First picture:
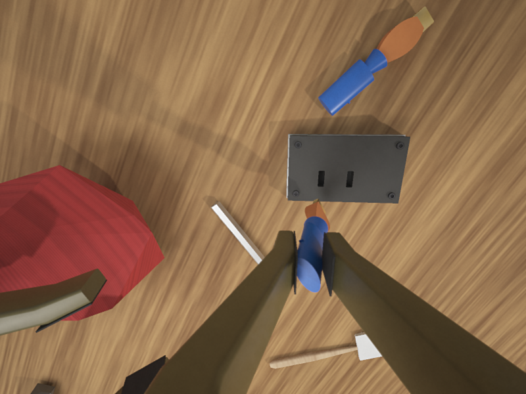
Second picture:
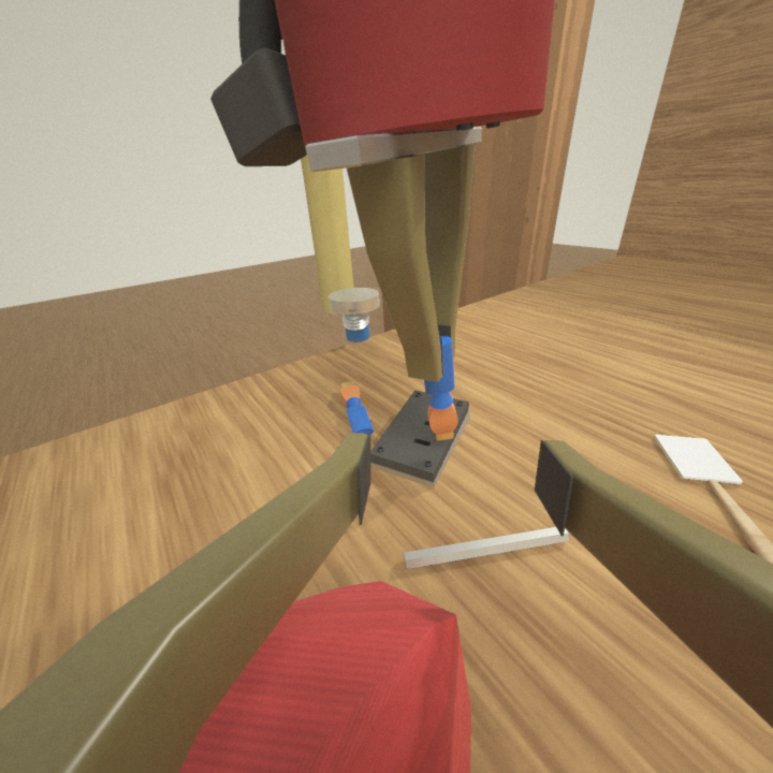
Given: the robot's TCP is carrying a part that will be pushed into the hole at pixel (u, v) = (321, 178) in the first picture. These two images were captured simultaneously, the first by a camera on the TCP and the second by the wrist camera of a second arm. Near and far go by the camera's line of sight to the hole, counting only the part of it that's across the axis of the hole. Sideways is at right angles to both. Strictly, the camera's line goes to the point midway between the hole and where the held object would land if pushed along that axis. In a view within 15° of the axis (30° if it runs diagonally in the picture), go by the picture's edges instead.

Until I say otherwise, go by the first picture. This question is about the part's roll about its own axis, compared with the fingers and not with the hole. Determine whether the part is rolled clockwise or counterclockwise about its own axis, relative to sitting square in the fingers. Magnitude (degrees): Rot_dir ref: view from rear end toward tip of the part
counterclockwise, 30°

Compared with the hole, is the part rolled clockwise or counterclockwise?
counterclockwise

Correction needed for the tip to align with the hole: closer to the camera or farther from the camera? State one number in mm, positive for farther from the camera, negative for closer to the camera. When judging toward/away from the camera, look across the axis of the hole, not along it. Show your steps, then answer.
The first picture: tip at [319, 206], hole at [321, 178]
The second picture: tip at [444, 437], hole at [422, 442]
Let g be the gap along the axis, d the offset away from the first picture's camera, and s the offset to the right in the first picture
s ≈ -9.3 mm
In the first picture it looks 14.5 mm out along the axis: 0.27 g + 0.96 d + 0.1 s = 14.5
In the second picture it looks 2.7 mm out along the axis: 0.72 g + 0.07 d + 0.69 s = 2.7
Solving: g = 11.4 mm, d = 12.9 mm
So: -12.9

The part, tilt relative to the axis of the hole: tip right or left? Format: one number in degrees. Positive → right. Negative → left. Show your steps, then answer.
Tip at [319, 206]
50 mm back along its center line: [313, 242]
If it were straight, that would be at [335, 243]
The difference has a component of 19.5 px left
At about 2.2 px/mm, that's 19.5 / 2.2 = 8.9 mm
Its rear end leans asin(8.9 / 50) = 10° that way, so its tip points right
So: 10
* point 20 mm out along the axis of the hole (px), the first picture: [326, 186]
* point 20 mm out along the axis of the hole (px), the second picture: [421, 418]
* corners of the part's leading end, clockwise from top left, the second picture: [435, 436], [452, 433], [453, 438], [436, 441]
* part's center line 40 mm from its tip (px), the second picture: [440, 393]
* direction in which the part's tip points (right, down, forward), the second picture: [0.17, 0.69, 0.70]
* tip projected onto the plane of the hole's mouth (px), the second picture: [444, 450]
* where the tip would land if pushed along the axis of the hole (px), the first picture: [317, 200]
